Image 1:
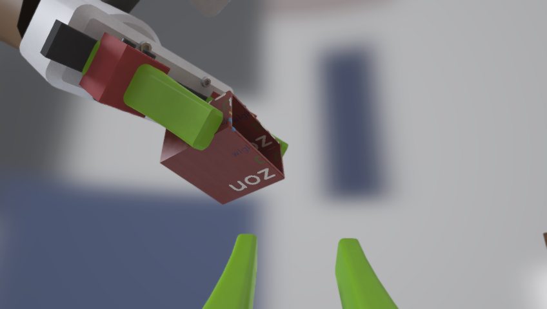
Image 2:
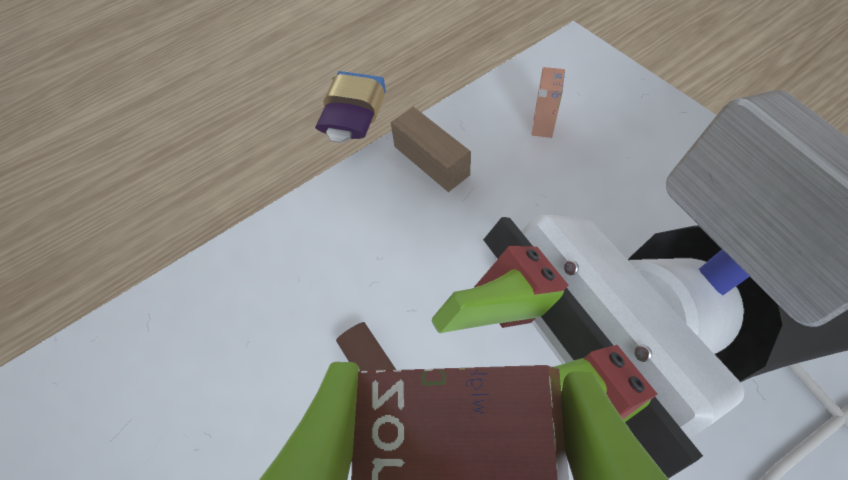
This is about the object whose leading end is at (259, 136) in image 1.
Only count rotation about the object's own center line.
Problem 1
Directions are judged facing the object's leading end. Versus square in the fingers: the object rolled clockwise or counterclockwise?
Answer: clockwise
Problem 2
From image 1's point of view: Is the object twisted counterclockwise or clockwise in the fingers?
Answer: clockwise
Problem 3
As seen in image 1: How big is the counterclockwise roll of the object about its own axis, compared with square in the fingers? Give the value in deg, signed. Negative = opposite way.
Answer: -20
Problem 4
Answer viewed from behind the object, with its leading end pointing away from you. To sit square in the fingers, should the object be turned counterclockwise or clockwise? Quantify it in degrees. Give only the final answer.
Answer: 20 degrees clockwise
